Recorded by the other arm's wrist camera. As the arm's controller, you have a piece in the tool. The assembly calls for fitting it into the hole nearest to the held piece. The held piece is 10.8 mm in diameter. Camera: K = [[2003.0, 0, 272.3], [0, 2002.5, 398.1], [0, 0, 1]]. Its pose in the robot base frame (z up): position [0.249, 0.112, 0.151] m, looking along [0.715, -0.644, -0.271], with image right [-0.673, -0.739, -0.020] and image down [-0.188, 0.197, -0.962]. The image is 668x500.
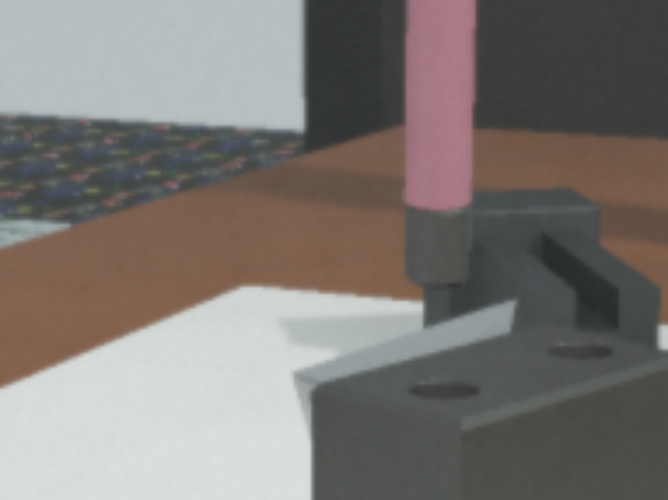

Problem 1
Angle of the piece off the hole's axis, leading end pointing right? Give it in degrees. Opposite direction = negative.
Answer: -1

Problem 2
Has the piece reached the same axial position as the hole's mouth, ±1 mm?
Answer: No

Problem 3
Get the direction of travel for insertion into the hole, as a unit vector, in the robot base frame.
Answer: [0.00, 0.00, -1.00]
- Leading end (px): (436, 280)
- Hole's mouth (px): (443, 389)

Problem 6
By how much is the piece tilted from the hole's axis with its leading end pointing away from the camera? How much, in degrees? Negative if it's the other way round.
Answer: +6

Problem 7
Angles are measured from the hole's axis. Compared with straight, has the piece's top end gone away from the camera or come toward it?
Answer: Toward
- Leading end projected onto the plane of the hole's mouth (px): (436, 373)
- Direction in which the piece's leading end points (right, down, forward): [0.01, 0.93, 0.36]

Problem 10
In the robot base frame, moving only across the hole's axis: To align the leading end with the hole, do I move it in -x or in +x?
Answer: -x

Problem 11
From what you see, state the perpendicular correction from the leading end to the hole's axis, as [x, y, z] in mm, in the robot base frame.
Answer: [-7.9, 6.5, 0.0]

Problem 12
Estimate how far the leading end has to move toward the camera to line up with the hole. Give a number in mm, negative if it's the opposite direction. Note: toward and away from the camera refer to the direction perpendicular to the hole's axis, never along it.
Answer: +10.2

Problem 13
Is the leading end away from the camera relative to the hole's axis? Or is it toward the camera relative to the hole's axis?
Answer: Away
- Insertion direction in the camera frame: [0.02, 0.96, 0.27]
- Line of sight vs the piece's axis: 72 degrees
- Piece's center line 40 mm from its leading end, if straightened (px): (436, 36)

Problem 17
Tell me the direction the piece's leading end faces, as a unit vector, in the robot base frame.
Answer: [0.08, -0.06, -1.00]
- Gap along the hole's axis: 16.0 mm
